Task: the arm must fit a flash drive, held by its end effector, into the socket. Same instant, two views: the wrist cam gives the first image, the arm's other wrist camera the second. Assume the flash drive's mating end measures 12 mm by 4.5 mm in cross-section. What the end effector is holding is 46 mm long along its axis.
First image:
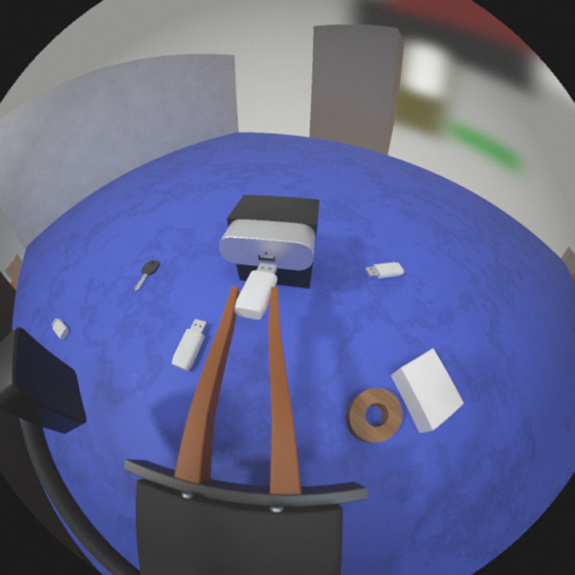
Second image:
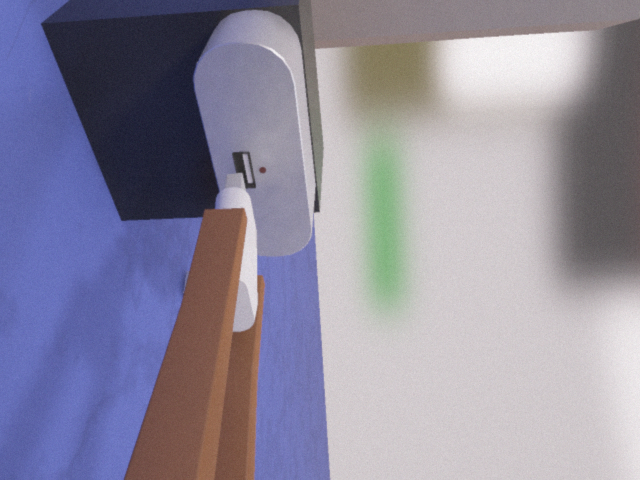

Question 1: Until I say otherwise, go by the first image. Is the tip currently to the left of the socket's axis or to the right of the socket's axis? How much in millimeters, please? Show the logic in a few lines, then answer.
Tip at (268, 266), socket at (266, 258)
Gap along the axis ≈ 6.3 mm
Pushed straight in, it lands at (270, 260)
Its miss has a component of 4.2 px to the right
Scale that way ≈ 1.37 px/mm
Offset = 4.2 / 1.37 = 3.1 mm
Answer: 3.1 mm right

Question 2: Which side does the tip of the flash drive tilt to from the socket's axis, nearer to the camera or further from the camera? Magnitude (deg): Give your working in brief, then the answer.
Tip at (268, 266)
30 mm back along its center line: (255, 294)
If it were straight, that would be at (258, 299)
The difference has a component of 3.4 px nearer to the camera
At about 0.94 px/mm, that's 3.4 / 0.94 = 3.6 mm
Its tail end leans asin(3.6 / 30) = 7° that way, so its tip points further from the camera
Answer: 7 degrees further

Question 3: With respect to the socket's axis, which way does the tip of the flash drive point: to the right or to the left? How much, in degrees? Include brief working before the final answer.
Tip at (268, 266)
30 mm back along its center line: (255, 294)
If it were straight, that would be at (258, 299)
The difference has a component of 3.8 px to the left
At about 1.62 px/mm, that's 3.8 / 1.62 = 2.3 mm
Its tail end leans asin(2.3 / 30) = 4° that way, so its tip points to the right
Answer: 4 degrees right

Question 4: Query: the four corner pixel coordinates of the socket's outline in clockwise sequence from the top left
(257, 255), (274, 256), (275, 262), (258, 260)

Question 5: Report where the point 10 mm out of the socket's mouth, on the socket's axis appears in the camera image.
(263, 268)

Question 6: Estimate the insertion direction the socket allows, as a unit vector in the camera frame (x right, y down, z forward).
[0.15, -0.75, 0.64]

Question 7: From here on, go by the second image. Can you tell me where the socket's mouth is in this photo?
(244, 170)

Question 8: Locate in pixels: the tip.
(237, 191)

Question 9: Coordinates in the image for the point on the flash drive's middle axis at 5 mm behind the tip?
(237, 201)

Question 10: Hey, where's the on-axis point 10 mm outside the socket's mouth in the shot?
(239, 191)

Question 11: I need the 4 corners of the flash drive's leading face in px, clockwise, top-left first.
(225, 174), (242, 172), (249, 208), (233, 210)

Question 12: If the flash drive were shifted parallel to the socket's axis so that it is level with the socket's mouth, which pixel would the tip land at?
(241, 178)

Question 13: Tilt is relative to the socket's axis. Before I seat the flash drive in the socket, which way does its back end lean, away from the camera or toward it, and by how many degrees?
Toward the camera, by 5 degrees.

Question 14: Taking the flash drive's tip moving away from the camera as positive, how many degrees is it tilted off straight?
5°
